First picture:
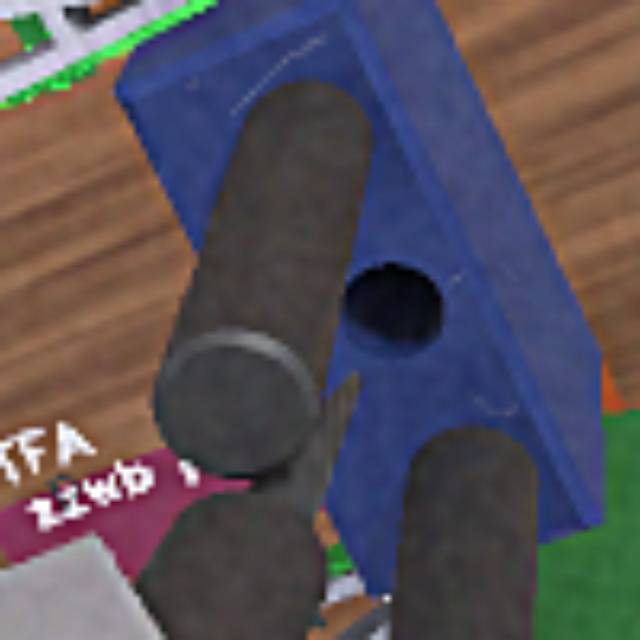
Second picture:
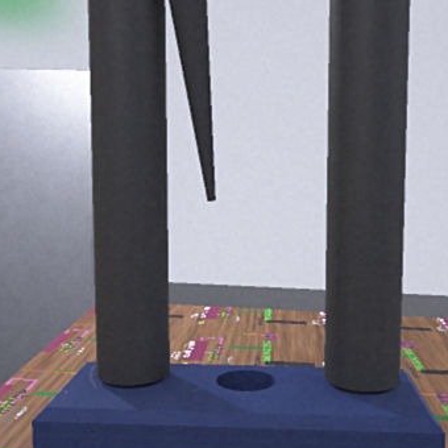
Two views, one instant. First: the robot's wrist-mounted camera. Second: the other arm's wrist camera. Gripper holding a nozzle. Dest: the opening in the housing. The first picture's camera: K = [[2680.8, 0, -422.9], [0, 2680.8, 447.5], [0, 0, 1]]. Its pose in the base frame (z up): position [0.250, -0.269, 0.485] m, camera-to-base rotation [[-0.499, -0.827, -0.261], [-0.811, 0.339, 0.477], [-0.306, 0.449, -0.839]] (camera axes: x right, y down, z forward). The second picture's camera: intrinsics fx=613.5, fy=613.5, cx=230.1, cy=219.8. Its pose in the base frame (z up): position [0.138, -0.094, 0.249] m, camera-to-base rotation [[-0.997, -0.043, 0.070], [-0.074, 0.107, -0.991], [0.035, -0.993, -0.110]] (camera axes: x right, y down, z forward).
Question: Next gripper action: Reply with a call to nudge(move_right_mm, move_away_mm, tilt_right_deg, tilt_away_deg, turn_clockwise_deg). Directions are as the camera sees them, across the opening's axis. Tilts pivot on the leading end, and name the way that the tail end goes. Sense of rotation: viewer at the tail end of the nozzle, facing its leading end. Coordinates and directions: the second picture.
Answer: nudge(6.4, -1.7, 6, 4, 0)
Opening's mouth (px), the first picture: (391, 312)
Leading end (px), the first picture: (354, 380)
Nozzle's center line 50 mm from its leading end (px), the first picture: (235, 584)
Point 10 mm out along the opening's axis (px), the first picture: (385, 347)
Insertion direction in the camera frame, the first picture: [0.32, -0.42, 0.85]
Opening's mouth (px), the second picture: (246, 380)
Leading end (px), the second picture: (211, 200)
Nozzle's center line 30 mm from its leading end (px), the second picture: (192, 35)
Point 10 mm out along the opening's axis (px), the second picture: (246, 328)
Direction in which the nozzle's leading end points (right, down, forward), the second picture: [0.11, 0.98, 0.18]
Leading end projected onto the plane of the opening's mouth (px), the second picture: (212, 377)
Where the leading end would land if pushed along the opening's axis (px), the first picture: (377, 256)
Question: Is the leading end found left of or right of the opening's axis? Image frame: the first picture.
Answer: Left
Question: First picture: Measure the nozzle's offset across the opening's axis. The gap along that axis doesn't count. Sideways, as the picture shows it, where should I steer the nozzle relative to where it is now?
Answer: Further right
